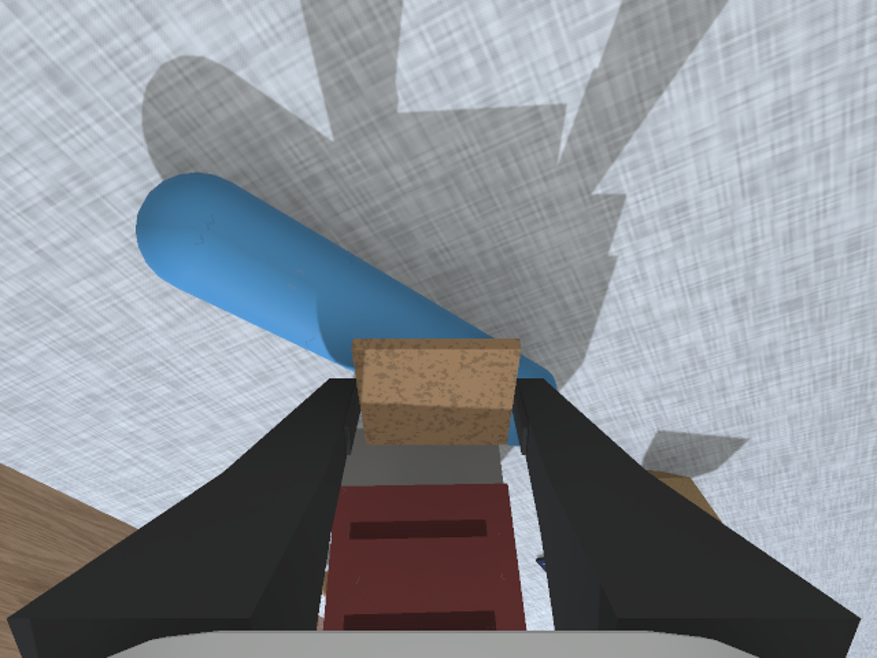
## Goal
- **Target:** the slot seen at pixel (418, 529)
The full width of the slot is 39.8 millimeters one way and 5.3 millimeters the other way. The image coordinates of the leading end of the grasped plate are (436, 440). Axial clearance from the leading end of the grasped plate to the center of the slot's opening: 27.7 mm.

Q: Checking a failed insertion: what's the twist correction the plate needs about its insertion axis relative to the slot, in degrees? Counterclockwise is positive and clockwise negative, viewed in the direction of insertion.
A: 2°
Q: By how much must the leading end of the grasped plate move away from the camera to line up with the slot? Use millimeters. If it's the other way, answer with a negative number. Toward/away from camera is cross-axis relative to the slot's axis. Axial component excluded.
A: -13
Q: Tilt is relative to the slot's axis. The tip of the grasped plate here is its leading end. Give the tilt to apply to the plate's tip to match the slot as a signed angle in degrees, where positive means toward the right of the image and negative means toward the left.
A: -2°
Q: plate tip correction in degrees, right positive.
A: -2
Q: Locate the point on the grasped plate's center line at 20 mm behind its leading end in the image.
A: (436, 394)
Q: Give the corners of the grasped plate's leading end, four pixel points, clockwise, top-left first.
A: (367, 434), (505, 434), (506, 445), (366, 445)
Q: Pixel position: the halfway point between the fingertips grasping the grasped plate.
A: (436, 388)
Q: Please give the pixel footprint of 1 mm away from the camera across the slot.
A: 3.3
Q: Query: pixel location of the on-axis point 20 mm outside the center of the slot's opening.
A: (419, 496)
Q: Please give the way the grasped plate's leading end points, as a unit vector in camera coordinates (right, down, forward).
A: [0.00, 0.69, 0.72]
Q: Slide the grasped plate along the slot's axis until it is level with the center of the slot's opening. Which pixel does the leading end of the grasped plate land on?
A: (433, 489)
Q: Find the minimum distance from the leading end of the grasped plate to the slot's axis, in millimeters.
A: 13
